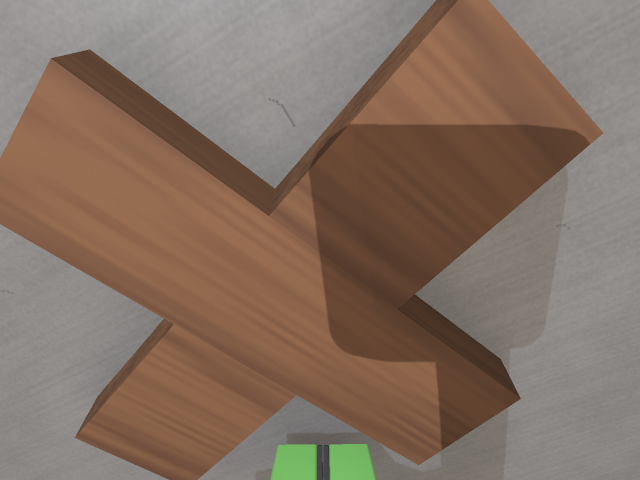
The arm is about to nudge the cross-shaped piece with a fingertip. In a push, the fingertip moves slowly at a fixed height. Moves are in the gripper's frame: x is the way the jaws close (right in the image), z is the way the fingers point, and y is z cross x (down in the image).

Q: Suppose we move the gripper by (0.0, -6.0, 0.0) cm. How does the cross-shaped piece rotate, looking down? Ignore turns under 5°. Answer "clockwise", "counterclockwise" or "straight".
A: counterclockwise
